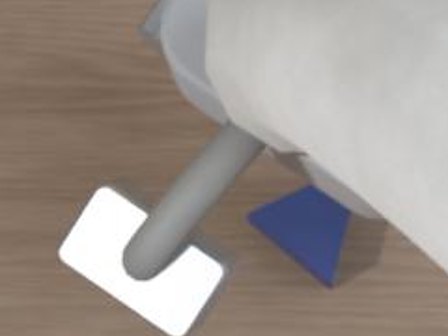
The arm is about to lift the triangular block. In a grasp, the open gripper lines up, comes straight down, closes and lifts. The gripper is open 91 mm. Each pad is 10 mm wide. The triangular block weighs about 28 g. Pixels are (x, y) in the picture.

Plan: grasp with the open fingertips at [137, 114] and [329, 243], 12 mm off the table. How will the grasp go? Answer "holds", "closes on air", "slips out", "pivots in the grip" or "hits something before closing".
hits something before closing
